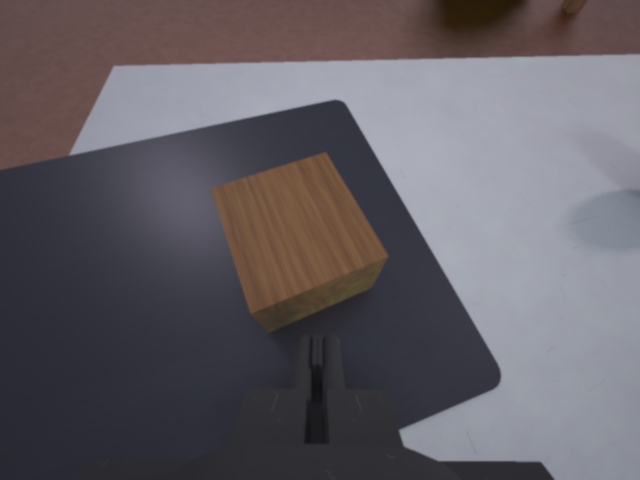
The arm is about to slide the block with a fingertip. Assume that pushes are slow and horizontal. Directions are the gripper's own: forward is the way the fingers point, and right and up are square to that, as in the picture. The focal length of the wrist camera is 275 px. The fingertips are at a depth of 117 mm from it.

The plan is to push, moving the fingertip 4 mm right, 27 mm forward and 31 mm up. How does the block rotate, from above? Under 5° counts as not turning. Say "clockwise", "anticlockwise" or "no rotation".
anticlockwise
